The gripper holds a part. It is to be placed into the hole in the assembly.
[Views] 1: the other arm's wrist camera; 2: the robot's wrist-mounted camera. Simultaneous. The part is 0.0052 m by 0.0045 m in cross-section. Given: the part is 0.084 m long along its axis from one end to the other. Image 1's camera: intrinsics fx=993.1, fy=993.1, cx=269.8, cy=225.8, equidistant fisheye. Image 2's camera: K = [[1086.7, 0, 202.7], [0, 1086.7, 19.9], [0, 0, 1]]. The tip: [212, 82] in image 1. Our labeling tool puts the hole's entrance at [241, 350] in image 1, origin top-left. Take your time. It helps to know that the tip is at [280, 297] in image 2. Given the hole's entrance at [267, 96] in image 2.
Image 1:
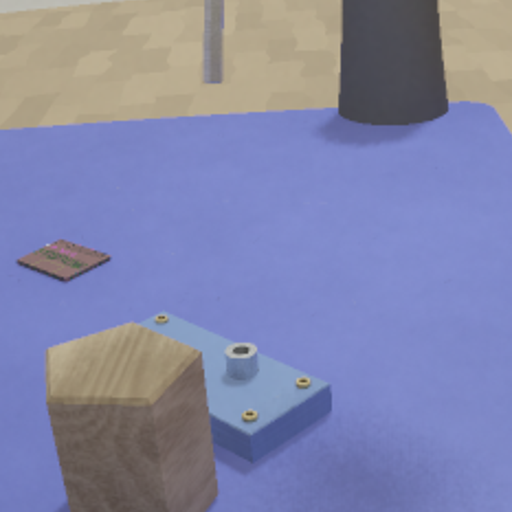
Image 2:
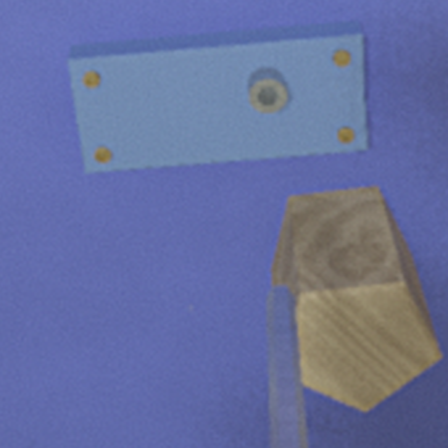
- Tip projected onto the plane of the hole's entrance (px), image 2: [261, 96]
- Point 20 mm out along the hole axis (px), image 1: [235, 288]

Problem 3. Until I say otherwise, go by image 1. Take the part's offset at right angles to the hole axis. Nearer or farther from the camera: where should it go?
nearer

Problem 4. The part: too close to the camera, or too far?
Too far
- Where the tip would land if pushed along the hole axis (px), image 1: [237, 348]
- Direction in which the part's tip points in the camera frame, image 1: [-0.03, 0.96, 0.27]

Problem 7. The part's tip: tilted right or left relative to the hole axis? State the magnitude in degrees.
Left, 5.9 deg
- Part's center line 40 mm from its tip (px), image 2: [288, 434]

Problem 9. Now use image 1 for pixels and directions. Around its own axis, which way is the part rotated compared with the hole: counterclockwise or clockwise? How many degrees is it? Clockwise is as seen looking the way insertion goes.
Hard to tell from this view: probably between 28.0 deg clockwise and 3.0 deg counterclockwise. A closer look or another angle would help.

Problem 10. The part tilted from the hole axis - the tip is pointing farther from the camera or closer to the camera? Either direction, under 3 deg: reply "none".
Closer

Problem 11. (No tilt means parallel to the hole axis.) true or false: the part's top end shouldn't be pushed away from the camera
true
